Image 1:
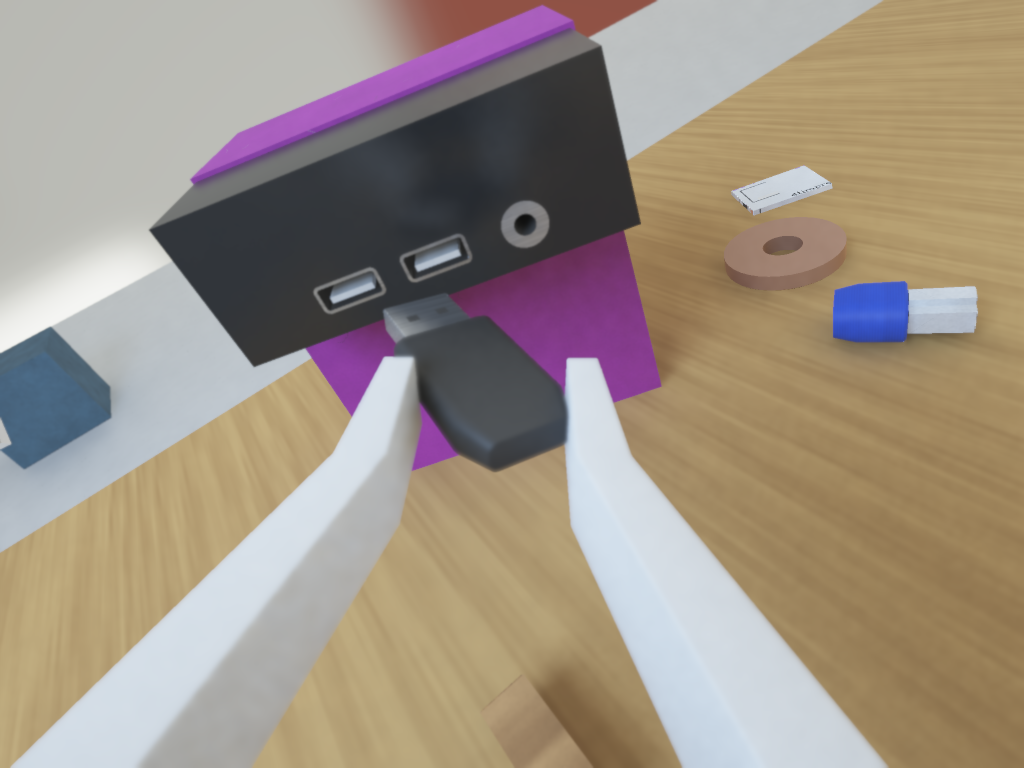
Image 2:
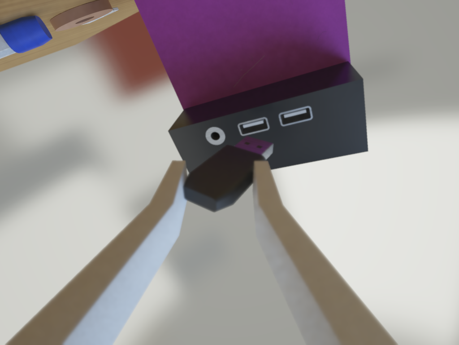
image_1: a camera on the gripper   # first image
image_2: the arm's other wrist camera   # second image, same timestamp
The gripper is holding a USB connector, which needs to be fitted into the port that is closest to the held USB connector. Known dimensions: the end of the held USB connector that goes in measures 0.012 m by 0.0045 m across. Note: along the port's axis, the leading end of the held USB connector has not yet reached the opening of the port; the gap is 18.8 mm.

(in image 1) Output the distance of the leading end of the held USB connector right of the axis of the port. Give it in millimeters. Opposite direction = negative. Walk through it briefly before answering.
Tip at (416, 311), port at (436, 258)
Gap along the axis ≈ 18.8 mm
Pushed straight in, it lands at (417, 266)
Its miss has a component of 18.3 px left
Scale that way ≈ 4.94 px/mm
Offset = 18.3 / 4.94 = 3.7 mm
Final answer: -3.7

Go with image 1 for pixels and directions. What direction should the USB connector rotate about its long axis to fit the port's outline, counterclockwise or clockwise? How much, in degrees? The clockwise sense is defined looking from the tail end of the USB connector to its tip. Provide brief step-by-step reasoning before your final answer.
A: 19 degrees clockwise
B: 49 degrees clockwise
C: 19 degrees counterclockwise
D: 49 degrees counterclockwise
Across its tip, its midline runs from (384, 319) to (446, 303)
Matched to the port, that would run from (387, 328) to (444, 294)
So it's rolled about 19° clockwise
Final answer: C

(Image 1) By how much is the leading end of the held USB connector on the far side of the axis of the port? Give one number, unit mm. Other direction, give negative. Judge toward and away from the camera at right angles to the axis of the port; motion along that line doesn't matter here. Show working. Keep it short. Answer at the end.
Image 1: tip at (416, 311), port at (436, 258)
Image 2: tip at (259, 144), port at (253, 126)
Let g be the gap along the axis, d the offset away from image 1's camera, and s the offset to the right in image 1
s ≈ -3.7 mm
In image 1 it looks 9.3 mm out along the axis: 0.41 g + 0.91 d + 0.03 s = 9.3
In image 2 it looks 6.4 mm out along the axis: 0.44 g - 0.9 d + 0.02 s = 6.4
Solving: g = 18.7 mm, d = 1.9 mm
Final answer: 1.9
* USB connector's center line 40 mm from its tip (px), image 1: (531, 443)
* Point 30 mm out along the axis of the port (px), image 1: (437, 334)
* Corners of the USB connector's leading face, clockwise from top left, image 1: (382, 308), (445, 292), (447, 313), (386, 330)
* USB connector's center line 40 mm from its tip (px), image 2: (198, 199)
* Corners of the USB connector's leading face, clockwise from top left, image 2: (246, 135), (273, 143), (272, 153), (246, 145)
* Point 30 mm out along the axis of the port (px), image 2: (247, 161)
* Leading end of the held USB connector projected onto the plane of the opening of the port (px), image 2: (262, 124)
